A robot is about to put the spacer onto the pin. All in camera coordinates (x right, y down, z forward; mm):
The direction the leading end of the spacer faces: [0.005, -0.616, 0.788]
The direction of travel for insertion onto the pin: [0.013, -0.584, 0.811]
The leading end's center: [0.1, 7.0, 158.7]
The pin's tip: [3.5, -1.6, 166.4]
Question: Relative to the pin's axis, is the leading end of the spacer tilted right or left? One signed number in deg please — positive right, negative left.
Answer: 0

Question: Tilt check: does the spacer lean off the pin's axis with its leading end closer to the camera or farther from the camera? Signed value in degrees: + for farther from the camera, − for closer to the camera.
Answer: -2

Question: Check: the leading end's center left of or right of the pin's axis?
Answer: Left

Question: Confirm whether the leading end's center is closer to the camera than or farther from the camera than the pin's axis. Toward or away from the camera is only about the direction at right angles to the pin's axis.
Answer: Farther
